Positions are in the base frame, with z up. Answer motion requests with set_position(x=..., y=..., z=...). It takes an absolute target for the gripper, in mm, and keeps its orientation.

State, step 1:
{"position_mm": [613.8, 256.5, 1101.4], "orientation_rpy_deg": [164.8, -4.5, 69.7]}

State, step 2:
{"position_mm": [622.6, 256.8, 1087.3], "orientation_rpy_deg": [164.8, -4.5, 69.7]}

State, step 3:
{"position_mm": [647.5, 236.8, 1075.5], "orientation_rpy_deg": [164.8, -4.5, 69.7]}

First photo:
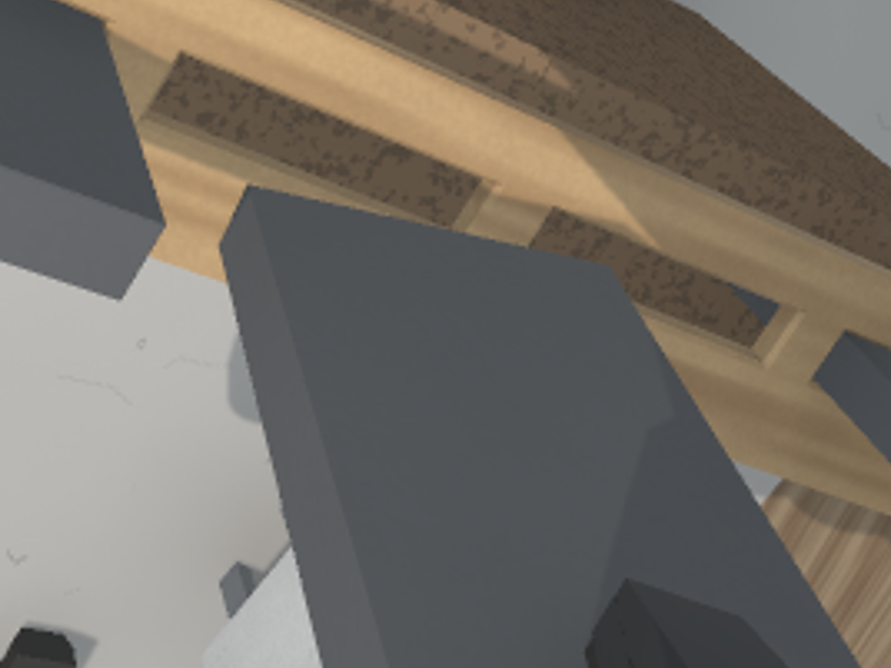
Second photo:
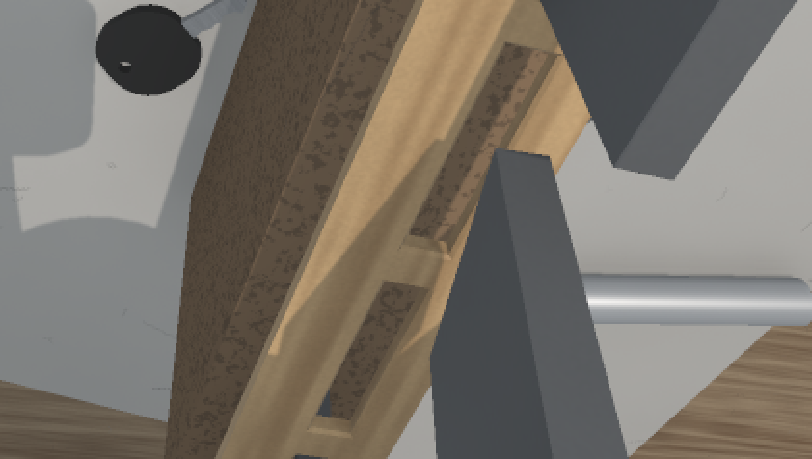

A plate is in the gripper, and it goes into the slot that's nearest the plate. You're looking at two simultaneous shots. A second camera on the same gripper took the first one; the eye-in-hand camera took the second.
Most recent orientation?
[164.8, -4.5, 69.7]

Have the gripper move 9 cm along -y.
set_position(x=647.5, y=146.8, z=1075.5)
